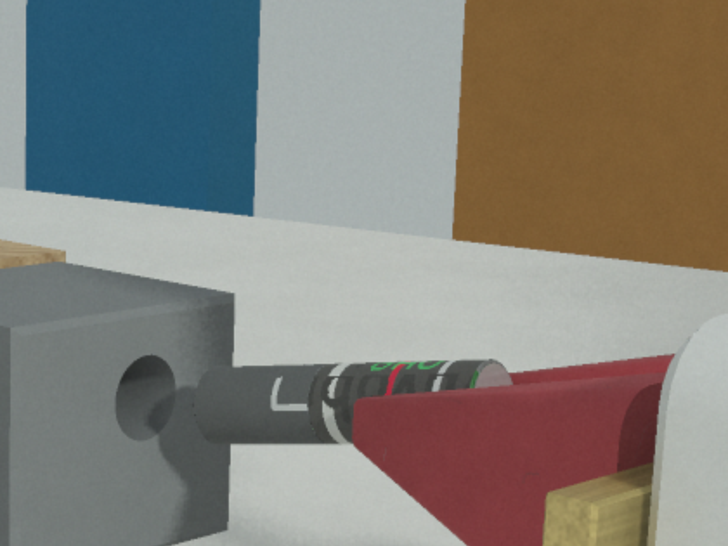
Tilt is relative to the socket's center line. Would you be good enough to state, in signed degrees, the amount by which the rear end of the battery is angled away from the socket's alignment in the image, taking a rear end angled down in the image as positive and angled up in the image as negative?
-10°
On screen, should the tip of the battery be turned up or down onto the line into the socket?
up
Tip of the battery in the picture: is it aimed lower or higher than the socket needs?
lower
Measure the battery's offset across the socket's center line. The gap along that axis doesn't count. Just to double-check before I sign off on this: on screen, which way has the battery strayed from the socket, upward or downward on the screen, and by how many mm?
Upward, 1 mm
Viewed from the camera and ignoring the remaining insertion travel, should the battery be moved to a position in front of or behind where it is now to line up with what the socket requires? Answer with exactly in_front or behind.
in_front
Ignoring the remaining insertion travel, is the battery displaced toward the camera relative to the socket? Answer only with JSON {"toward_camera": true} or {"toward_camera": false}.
{"toward_camera": false}
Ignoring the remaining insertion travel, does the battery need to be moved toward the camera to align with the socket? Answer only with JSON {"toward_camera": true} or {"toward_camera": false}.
{"toward_camera": true}
